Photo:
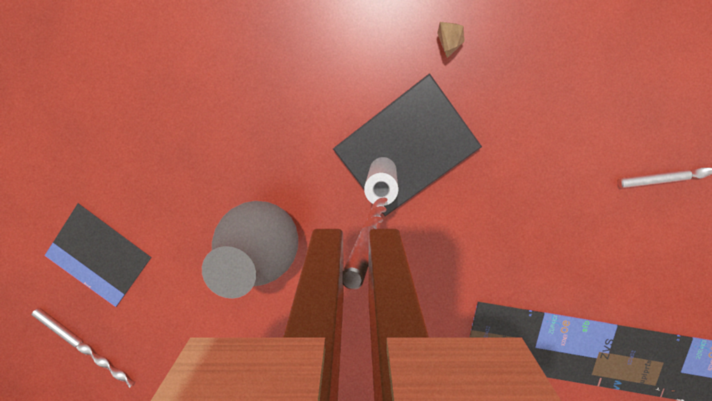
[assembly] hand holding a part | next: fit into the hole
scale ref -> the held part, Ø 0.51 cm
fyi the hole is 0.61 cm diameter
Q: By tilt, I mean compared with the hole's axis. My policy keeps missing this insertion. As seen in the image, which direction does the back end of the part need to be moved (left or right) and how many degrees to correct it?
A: Right, 4 degrees
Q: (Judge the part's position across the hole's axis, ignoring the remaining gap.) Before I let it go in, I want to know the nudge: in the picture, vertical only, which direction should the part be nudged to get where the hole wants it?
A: Up
